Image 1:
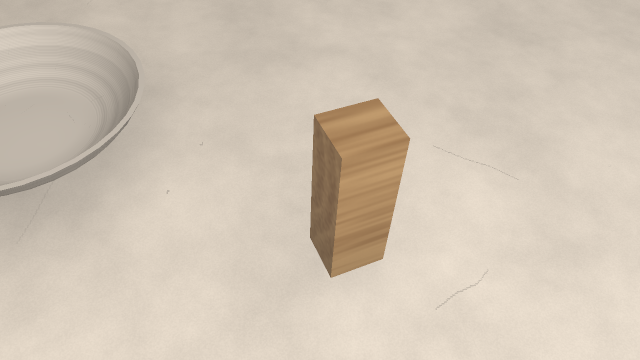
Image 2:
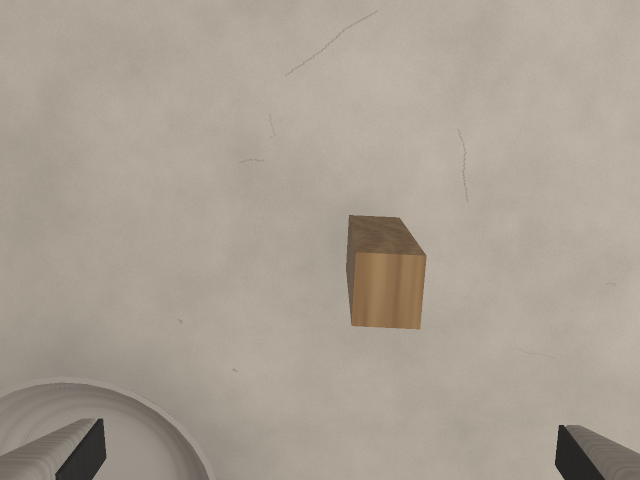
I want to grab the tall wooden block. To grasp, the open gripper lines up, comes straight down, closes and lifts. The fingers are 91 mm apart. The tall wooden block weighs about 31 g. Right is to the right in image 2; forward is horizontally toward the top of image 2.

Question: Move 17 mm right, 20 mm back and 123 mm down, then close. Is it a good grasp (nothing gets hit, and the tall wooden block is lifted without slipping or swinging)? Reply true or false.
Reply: false

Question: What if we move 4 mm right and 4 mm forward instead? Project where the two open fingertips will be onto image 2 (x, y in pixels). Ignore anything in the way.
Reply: (123, 421) and (578, 428)

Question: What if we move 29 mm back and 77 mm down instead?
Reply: (200, 388) and (460, 391)
